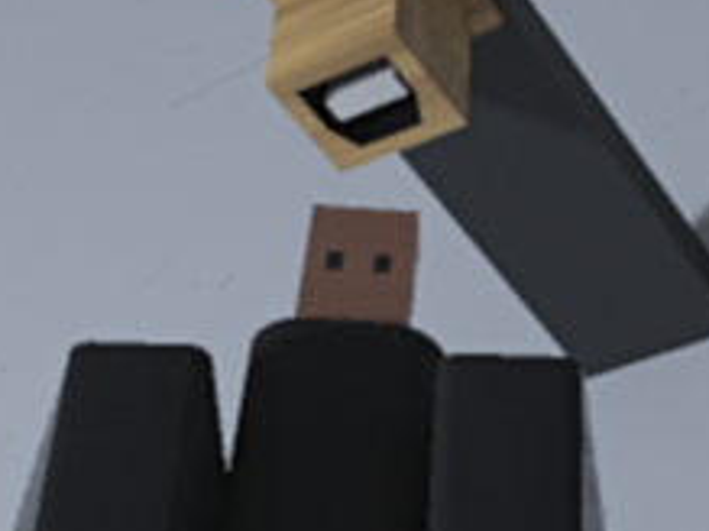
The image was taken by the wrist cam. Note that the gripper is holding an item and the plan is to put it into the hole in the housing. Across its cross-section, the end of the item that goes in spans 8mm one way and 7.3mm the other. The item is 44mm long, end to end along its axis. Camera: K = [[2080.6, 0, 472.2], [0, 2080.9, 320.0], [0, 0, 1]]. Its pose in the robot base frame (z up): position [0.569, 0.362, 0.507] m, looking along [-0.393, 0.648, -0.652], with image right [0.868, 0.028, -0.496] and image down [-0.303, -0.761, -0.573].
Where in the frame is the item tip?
(367, 237)
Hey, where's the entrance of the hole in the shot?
(366, 105)
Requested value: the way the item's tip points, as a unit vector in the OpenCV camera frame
[0.08, -0.77, 0.64]
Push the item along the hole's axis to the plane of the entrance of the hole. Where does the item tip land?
(379, 99)
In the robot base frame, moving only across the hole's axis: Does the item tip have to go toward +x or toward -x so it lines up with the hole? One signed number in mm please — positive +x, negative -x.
-1.3
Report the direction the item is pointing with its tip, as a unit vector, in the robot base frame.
[0.05, 1.00, -0.01]
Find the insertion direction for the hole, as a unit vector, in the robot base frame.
[0.00, 1.00, 0.00]
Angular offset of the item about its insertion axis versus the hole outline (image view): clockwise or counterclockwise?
clockwise
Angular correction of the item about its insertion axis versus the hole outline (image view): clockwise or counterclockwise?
counterclockwise
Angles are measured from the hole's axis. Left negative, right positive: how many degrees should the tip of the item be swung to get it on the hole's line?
-3°
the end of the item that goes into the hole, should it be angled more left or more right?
left
